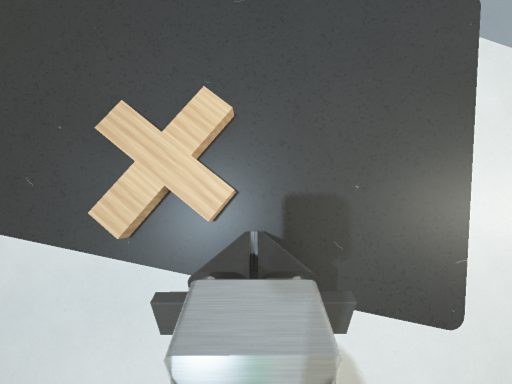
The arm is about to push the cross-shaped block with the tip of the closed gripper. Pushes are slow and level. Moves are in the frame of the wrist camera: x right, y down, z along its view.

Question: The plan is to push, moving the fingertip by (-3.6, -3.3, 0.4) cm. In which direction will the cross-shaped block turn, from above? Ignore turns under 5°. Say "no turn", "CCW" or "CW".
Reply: no turn
